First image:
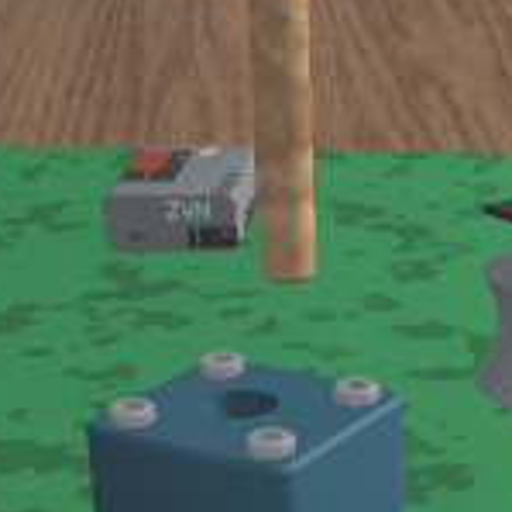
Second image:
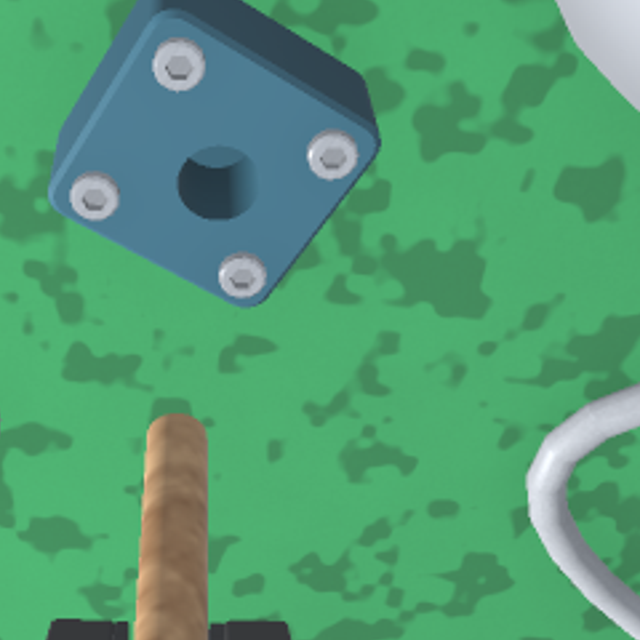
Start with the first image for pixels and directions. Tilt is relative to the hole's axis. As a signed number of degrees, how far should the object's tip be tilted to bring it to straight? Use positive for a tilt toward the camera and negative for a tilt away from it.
+2°

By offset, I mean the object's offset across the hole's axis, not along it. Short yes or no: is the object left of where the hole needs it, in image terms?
No

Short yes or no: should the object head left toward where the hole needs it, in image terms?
Yes

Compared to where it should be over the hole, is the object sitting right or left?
right

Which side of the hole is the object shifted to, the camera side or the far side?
The far side, 35.4 mm.
